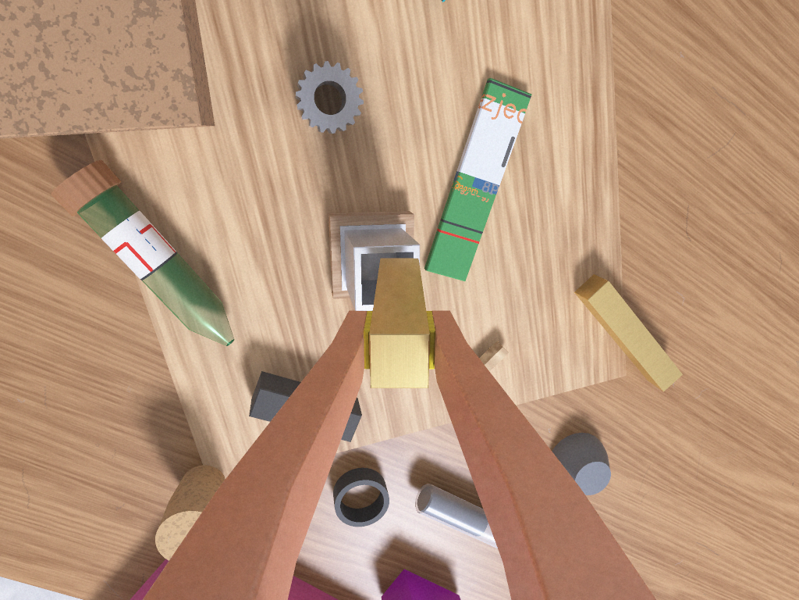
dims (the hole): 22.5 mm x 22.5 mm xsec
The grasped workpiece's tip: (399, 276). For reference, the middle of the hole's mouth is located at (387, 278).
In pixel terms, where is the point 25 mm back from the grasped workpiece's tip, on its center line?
(399, 294)

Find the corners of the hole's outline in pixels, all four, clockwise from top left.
(360, 254), (413, 251), (413, 302), (361, 305)

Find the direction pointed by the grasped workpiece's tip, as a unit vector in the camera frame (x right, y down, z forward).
[0.00, -0.30, 0.95]

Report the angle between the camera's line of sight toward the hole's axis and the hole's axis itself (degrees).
18°

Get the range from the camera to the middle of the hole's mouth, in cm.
23.0 cm

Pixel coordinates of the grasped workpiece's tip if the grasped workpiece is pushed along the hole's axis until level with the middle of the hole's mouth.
(394, 269)

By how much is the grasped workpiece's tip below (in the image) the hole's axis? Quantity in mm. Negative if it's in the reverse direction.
-3.8

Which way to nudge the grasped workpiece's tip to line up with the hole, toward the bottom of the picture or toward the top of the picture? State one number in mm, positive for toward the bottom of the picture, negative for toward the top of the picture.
3.8

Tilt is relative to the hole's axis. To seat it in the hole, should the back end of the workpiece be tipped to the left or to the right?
right

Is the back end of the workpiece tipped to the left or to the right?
left
